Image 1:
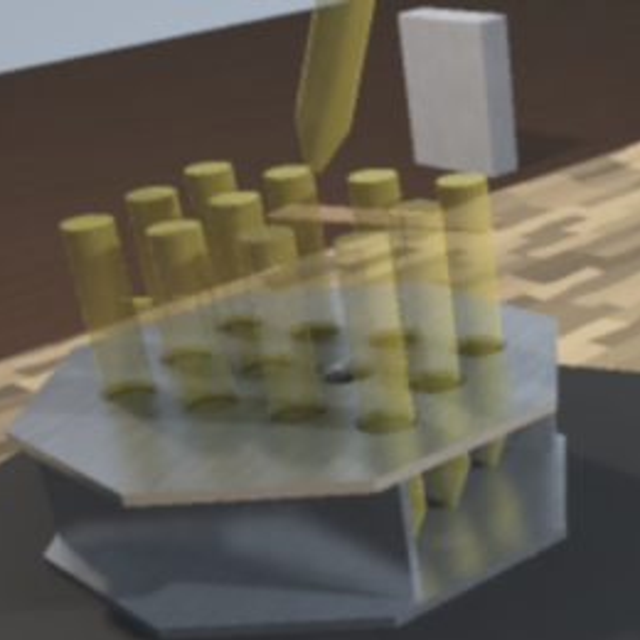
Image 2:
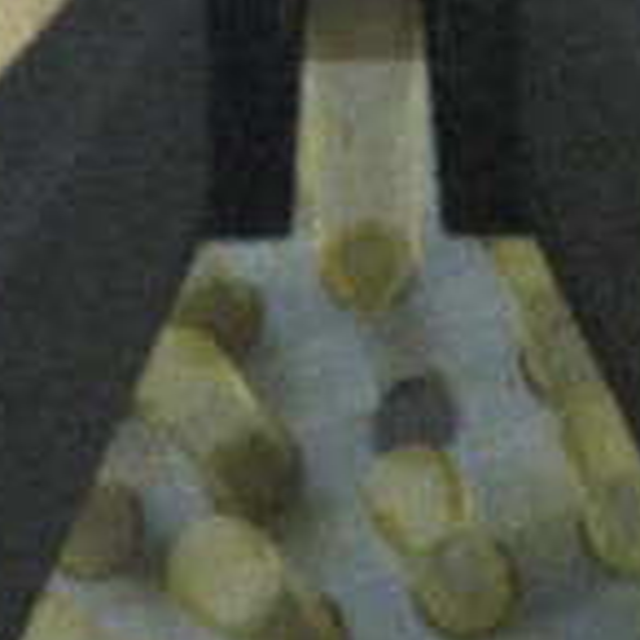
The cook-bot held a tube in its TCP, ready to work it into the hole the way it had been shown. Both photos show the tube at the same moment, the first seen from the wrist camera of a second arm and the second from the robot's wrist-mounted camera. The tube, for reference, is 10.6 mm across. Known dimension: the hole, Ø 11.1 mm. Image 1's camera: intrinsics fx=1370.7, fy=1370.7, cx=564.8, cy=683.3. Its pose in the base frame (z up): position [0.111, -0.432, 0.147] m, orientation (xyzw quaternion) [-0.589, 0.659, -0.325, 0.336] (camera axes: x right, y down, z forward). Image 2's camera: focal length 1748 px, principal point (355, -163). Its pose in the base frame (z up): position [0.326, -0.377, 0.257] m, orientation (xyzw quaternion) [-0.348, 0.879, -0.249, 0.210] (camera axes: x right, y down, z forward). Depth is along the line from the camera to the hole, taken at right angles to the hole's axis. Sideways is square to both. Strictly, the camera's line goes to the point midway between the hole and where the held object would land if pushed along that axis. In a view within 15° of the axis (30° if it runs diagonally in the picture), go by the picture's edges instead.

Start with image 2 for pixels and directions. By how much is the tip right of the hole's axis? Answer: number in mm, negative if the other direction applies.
0.9
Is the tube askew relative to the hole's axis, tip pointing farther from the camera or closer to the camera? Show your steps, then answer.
Tip at (368, 311)
30 mm back along its center line: (365, 108)
If it were straight, that would be at (307, 193)
The difference has a component of 56.9 px farther from the camera
At about 9.29 px/mm, that's 56.9 / 9.29 = 6.1 mm
Its top leans asin(6.1 / 30) = 12° that way, so its tip points closer to the camera
Answer: Closer
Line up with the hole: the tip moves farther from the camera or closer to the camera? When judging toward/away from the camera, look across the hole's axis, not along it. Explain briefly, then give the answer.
Image 2: tip at (368, 311), hole at (413, 415)
Image 1: tip at (313, 171), hole at (348, 372)
Let g be the gap along the axis, d the offset away from image 2's camera, and s the offset to the right in image 2
s ≈ 0.9 mm
In image 2 it looks 11.5 mm out along the axis: 0.35 g + 0.94 d - 0.01 s = 11.5
In image 1 it looks 39.7 mm out along the axis: 0.94 g + 0.32 d - 0.14 s = 39.7
Solving: g = 43.7 mm, d = -4.0 mm
Answer: Farther
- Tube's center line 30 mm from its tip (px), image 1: (343, 11)
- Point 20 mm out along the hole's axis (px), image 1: (334, 282)
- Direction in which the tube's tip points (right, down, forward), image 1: [-0.27, 0.86, 0.42]
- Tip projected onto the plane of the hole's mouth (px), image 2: (434, 439)
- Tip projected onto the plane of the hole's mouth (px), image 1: (346, 379)
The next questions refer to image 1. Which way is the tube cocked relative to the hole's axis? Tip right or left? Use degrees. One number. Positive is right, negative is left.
-20
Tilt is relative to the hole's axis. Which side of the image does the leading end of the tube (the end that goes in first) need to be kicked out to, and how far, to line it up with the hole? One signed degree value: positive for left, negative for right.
-20°
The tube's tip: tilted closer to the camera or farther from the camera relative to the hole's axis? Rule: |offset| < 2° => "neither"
Closer
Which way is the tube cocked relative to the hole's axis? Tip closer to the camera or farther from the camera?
Closer
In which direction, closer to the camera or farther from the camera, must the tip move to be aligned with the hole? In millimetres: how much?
Farther, 4.1 mm
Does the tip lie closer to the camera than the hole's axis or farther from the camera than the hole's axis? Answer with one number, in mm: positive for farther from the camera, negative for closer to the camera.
-4.1
